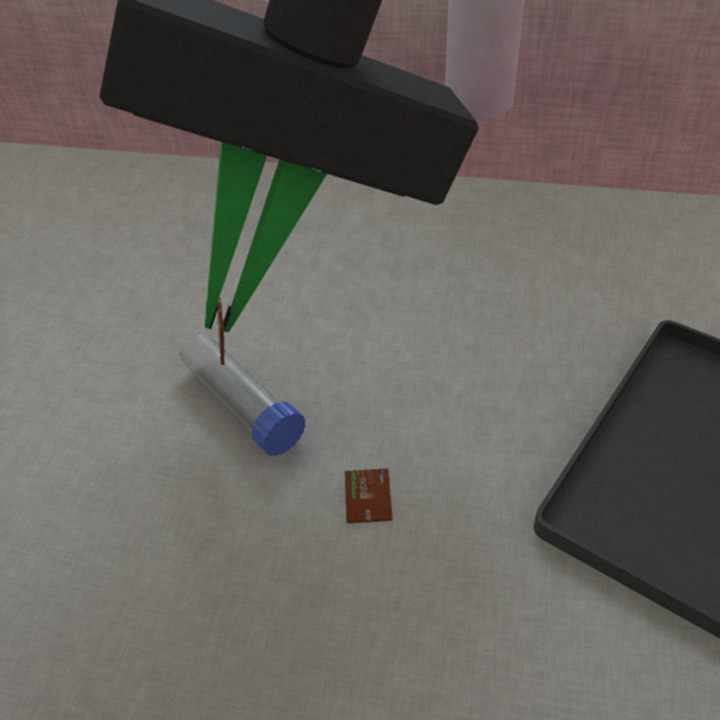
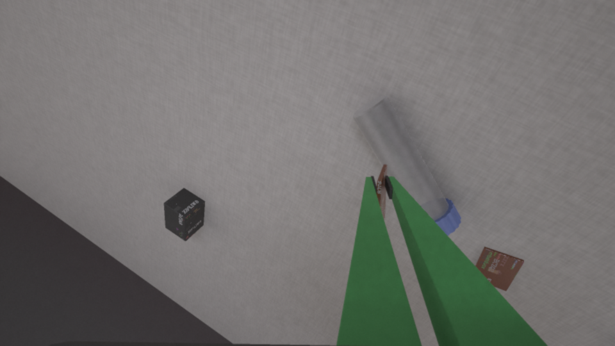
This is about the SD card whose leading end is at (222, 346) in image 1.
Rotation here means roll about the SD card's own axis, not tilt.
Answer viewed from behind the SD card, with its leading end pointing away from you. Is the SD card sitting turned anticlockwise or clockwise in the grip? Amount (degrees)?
clockwise, 16 degrees
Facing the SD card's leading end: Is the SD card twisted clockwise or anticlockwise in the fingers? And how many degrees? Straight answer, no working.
anticlockwise, 16 degrees
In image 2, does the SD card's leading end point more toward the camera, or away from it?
away
